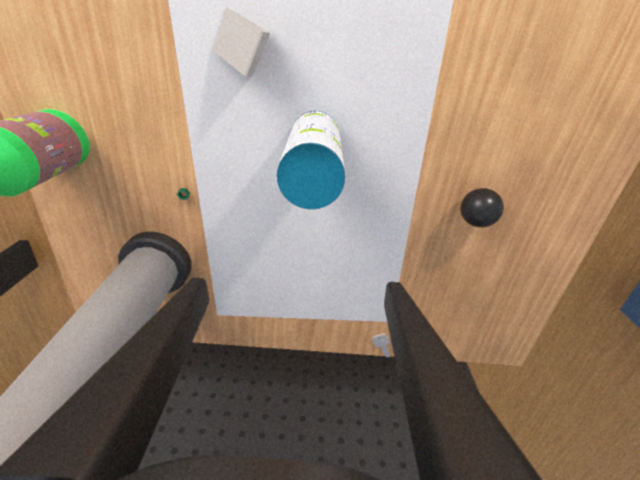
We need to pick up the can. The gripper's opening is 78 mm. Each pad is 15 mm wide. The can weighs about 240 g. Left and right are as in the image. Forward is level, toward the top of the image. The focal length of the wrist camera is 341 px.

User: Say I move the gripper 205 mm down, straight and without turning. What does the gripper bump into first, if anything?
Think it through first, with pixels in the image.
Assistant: Path of the gripper's tip: (296, 291) to (312, 154)
Height above the table: 267 mm to 62 mm
Nothing is in the way.
Answer: Nothing

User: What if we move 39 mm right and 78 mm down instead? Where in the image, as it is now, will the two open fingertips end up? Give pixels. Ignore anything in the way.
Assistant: (305, 212) and (428, 214)

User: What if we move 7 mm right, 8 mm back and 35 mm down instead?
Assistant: (242, 260) and (387, 263)

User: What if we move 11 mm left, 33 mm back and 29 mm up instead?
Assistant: (173, 395) and (360, 399)

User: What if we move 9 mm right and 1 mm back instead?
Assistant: (227, 291) and (404, 295)
